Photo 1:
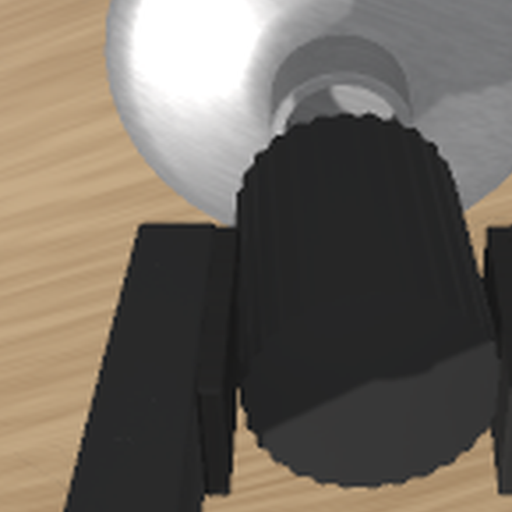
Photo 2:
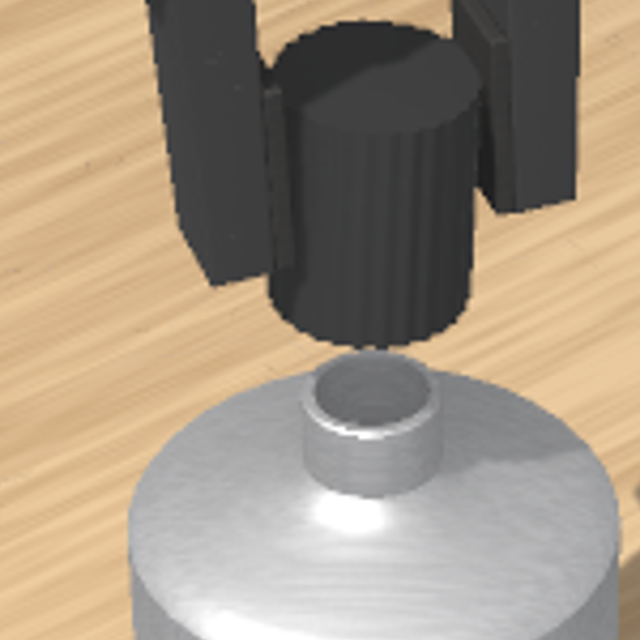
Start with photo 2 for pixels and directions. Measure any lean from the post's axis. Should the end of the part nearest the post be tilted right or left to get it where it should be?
right
